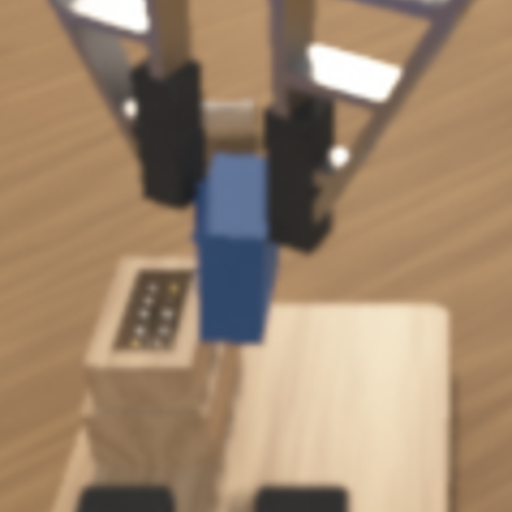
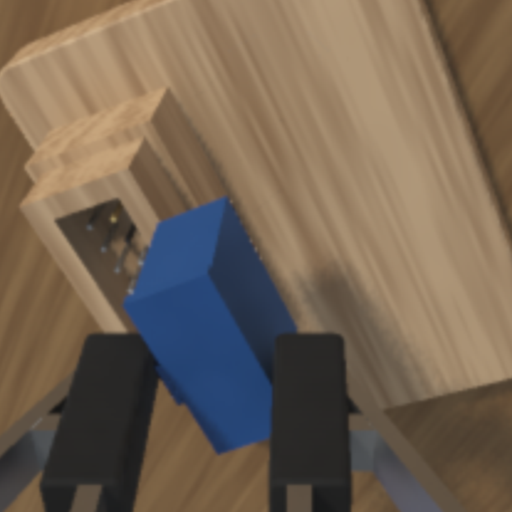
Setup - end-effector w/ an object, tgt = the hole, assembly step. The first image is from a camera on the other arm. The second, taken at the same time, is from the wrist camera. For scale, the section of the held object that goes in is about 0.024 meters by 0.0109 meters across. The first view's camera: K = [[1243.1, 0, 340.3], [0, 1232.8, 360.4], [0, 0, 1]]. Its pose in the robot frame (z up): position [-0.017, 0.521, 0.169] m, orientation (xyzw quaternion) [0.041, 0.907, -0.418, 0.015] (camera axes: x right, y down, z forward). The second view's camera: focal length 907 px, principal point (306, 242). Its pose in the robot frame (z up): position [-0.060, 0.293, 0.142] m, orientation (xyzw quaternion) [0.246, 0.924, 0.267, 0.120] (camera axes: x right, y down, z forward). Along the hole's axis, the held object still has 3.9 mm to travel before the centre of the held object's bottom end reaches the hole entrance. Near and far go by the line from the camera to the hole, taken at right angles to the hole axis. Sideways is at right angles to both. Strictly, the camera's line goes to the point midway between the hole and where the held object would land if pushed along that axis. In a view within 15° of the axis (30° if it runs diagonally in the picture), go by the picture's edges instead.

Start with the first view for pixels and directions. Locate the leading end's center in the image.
(240, 304)

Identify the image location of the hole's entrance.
(154, 308)

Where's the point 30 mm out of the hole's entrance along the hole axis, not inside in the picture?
(125, 167)

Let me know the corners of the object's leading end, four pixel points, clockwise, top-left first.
(219, 263), (278, 268), (263, 347), (198, 343)

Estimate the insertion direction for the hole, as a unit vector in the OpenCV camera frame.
[0.06, 0.76, 0.65]

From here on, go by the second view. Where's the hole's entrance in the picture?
(126, 272)

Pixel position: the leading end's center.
(229, 275)

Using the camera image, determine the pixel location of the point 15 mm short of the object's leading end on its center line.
(219, 335)

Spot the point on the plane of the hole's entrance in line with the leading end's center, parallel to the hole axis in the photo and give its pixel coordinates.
(234, 260)

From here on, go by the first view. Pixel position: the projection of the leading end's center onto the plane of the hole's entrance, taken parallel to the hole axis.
(242, 321)

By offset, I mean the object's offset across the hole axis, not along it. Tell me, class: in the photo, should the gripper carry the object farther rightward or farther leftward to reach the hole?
It should carry it farther leftward.

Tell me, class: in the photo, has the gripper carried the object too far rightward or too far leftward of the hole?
It has carried it too far rightward.

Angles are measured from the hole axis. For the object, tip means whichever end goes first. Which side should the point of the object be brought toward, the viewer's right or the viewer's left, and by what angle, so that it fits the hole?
The viewer's right, 6.0°

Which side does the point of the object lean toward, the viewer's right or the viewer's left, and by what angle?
The viewer's left, 6.0°

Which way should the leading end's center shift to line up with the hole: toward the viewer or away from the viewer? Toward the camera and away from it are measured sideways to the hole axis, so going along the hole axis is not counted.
Away

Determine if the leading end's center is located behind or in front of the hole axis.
In front

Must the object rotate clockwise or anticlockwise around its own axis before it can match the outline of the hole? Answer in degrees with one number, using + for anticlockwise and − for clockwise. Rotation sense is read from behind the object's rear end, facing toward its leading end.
-0.7

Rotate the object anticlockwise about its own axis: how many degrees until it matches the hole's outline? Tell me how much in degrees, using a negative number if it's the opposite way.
-0.7

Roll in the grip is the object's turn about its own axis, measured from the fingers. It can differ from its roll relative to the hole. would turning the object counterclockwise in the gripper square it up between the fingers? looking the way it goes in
no

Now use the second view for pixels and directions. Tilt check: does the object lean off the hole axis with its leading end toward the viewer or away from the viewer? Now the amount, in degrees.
Away, 5.6 degrees

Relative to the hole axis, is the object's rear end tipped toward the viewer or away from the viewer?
Toward

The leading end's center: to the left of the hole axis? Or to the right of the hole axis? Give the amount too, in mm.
Right, 14.6 mm
